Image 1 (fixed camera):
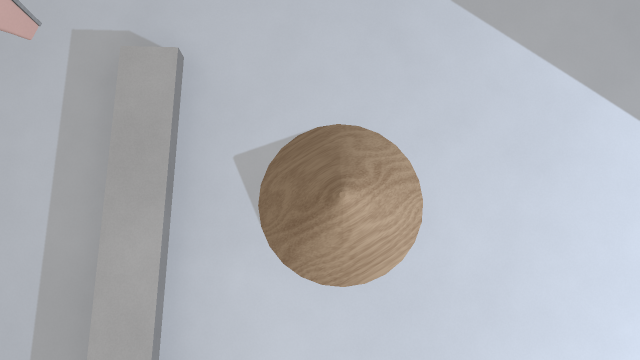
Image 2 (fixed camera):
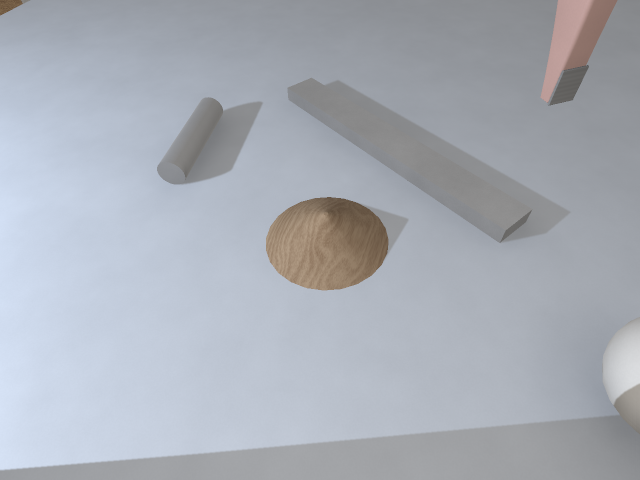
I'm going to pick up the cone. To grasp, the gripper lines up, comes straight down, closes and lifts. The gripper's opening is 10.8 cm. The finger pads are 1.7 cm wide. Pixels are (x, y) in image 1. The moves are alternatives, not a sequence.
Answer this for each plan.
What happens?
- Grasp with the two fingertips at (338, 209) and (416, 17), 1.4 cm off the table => A finger hits the cone on the way in.
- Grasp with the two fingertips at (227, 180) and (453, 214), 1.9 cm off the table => It slips out of the fingers as they lift.
